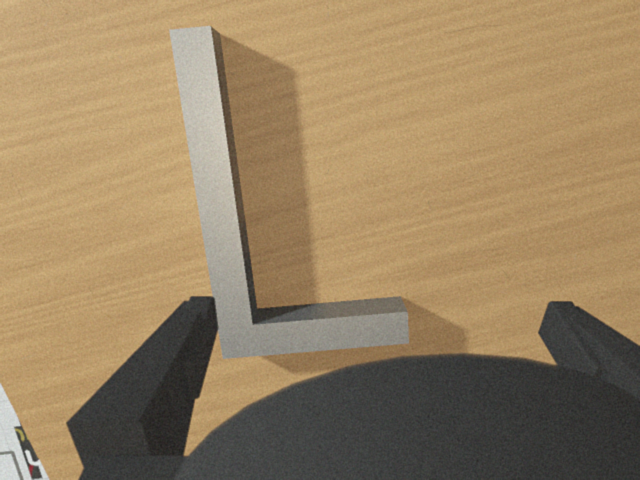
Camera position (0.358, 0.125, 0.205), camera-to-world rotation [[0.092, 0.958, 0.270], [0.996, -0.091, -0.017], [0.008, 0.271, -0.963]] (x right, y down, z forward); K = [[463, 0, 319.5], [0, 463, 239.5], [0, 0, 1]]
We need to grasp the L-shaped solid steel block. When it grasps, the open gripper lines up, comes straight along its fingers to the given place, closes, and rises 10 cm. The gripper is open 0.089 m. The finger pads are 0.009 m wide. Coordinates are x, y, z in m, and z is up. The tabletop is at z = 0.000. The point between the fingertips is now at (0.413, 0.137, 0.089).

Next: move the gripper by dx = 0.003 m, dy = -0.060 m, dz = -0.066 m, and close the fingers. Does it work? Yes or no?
No
